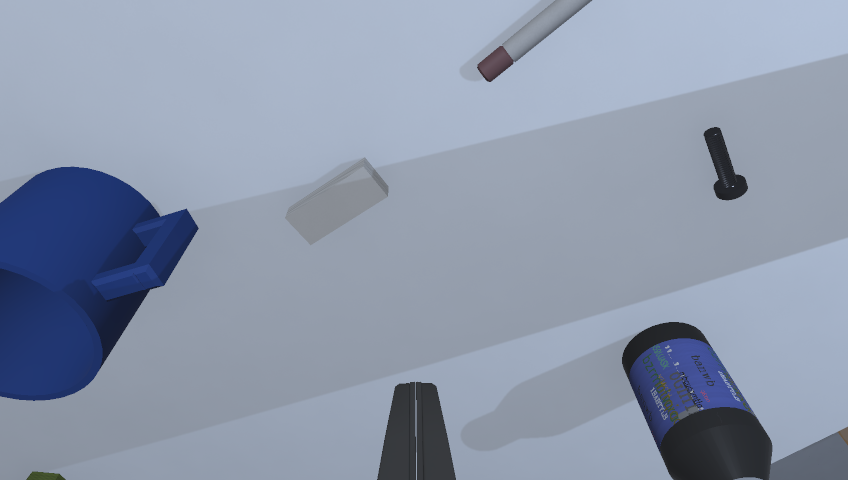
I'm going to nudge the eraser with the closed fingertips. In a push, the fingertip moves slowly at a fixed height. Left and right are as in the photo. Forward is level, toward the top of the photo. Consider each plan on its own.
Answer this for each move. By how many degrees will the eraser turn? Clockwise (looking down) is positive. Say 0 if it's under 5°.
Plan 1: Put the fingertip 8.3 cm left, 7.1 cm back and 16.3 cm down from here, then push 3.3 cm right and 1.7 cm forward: -11
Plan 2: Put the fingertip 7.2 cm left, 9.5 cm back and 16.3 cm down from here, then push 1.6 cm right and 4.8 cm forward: 9
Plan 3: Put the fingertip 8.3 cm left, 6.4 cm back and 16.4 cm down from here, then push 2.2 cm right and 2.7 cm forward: 15
